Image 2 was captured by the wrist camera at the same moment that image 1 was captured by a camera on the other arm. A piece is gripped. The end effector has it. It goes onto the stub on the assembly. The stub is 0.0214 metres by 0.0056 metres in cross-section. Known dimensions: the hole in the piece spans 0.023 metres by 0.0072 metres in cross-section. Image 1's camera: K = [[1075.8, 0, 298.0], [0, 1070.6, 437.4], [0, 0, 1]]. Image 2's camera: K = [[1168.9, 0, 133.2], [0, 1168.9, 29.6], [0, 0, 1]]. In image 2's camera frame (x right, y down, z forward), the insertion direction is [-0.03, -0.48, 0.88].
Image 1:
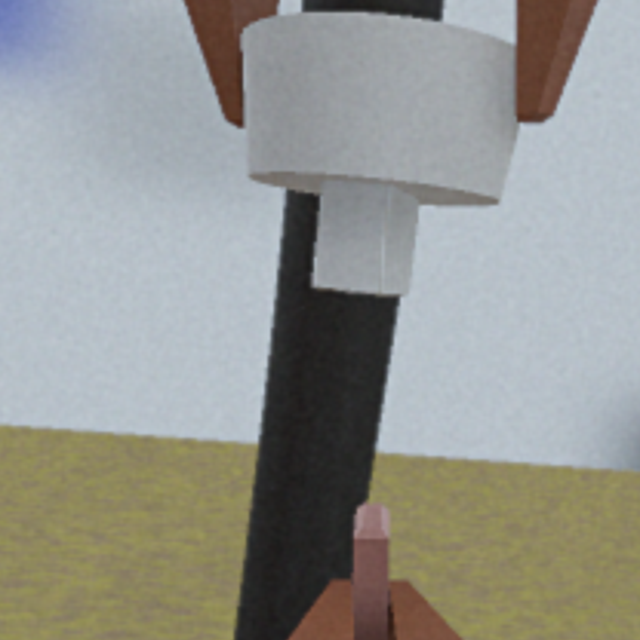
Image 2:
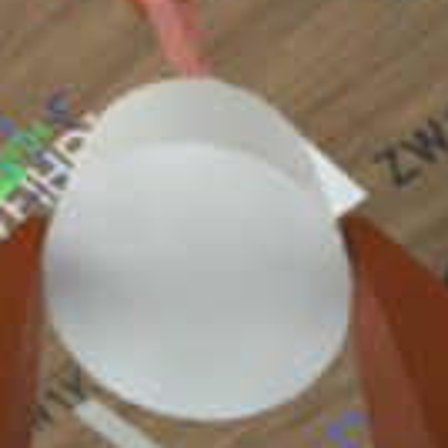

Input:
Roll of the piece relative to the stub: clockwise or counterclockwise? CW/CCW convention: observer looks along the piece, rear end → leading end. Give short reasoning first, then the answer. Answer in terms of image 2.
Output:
Across its leading end, its midline runs from [168, 146] to [229, 139]
Matched to the stub, that would run from [170, 151] to [228, 134]
So it's rolled about 11° clockwise
So: clockwise
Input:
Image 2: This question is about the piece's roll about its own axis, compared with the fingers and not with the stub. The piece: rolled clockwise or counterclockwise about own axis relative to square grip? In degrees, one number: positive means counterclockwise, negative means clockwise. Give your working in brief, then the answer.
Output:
Across its leading end, its midline runs from [168, 146] to [229, 139]
Square in the fingers, that would run from [168, 141] to [230, 143]
So it's rolled about 10° counterclockwise
So: 10
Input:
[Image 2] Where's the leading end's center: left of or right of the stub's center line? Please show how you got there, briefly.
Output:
Leading end at [199, 142], stub at [175, 42]
Gap along the axis ≈ 36.5 mm
Pushed straight on, it lands at [185, 38]
Its miss has a component of 10.3 px right
Scale that way ≈ 5.03 px/mm
Offset = 10.3 / 5.03 = 2.0 mm
So: right
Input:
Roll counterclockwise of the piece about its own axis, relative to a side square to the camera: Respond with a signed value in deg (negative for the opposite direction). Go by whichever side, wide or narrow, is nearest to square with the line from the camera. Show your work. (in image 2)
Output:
Across its leading end, its midline runs from [168, 146] to [229, 139]
Square to the camera, that would run from [168, 142] to [230, 143]
So it's rolled about 10° counterclockwise
So: 10
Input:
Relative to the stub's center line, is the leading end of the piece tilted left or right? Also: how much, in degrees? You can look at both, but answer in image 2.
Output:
right, 5°
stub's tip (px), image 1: [372, 515]
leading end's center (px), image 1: [363, 292]
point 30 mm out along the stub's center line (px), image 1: [375, 333]
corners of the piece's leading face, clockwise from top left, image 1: [310, 287], [349, 289], [410, 295], [379, 295]
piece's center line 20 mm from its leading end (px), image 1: [377, 164]
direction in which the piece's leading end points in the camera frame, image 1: [-0.10, 0.98, 0.16]
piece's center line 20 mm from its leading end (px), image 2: [197, 218]
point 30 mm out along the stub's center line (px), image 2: [185, 125]
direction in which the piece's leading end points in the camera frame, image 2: [0.06, -0.51, 0.86]
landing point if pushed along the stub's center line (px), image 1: [359, 514]
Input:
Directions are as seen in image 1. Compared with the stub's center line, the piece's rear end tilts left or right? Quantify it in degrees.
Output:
right, 5°
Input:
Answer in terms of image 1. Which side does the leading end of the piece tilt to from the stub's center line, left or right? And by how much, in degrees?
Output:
left, 5°
